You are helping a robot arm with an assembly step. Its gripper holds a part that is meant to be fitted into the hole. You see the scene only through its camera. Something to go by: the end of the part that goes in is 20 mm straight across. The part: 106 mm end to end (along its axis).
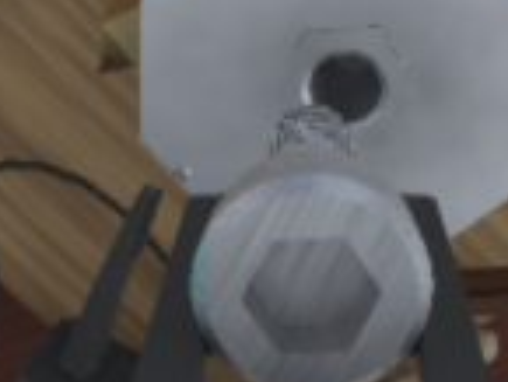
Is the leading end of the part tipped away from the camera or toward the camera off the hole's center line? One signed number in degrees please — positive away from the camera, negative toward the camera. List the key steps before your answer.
Leading end at [311, 141]
50 mm back along its center line: [311, 188]
If it were straight, that would be at [286, 230]
The difference has a component of 43.9 px toward the camera
At about 4.58 px/mm, that's 43.9 / 4.58 = 9.6 mm
Its back end leans asin(9.6 / 50) = 11° that way, so its leading end points away from the camera
Answer: 11
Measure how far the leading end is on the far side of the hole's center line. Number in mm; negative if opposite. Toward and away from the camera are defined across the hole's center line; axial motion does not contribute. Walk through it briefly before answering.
Leading end at [311, 141], hole at [344, 91]
Gap along the axis ≈ 31.3 mm
Pushed straight in, it lands at [322, 103]
Its miss has a component of 17.5 px away from the camera
Scale that way ≈ 3.26 px/mm
Offset = 17.5 / 3.26 = 5.4 mm
Answer: 5.4
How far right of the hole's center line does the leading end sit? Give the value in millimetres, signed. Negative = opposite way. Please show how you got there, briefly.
Leading end at [311, 141], hole at [344, 91]
Gap along the axis ≈ 31.3 mm
Pushed straight in, it lands at [322, 103]
Its miss has a component of 19.2 px left
Scale that way ≈ 3.43 px/mm
Offset = 19.2 / 3.43 = 5.6 mm
Answer: -5.6
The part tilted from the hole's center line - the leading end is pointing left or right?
Left
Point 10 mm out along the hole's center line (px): [342, 101]
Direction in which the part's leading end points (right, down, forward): [0.00, -0.17, 0.98]
